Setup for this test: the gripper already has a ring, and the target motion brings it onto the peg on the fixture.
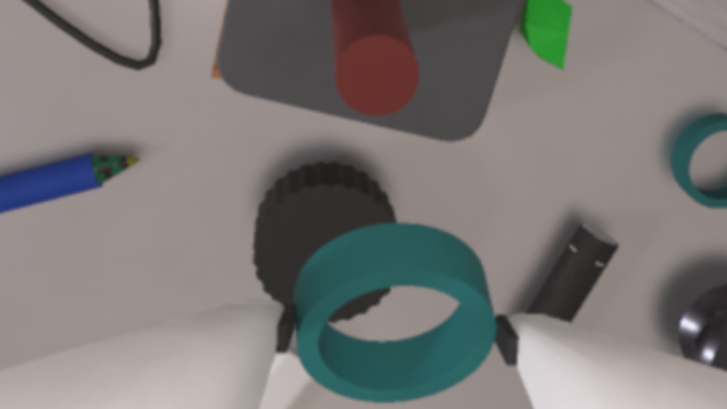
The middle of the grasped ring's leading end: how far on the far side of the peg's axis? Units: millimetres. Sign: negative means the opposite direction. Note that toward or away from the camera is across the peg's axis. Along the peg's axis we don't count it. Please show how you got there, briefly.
Leading end at (390, 291), peg at (377, 76)
Gap along the axis ≈ 90.1 mm
Pushed straight on, it lands at (365, 100)
Its miss has a component of 21.8 px to the far side
Scale that way ≈ 4.35 px/mm
Offset = 21.8 / 4.35 = 5.0 mm
So: 5.0
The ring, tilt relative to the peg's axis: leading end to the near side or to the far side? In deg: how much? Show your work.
If it were straight, the ring would be seen about 28° from end-on
It's seen about 47° from end-on
Its tail end leans 47 - 28 = 19° to the far side, so its leading end points to the near side
So: 19° to the near side
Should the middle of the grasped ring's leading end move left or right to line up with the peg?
Right
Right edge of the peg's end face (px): (418, 69)
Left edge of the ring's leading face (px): (295, 305)
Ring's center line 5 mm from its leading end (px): (393, 316)
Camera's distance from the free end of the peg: 25.3 cm
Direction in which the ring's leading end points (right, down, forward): [-0.09, -0.69, 0.72]
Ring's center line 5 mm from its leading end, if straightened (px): (392, 307)
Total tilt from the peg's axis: 19°
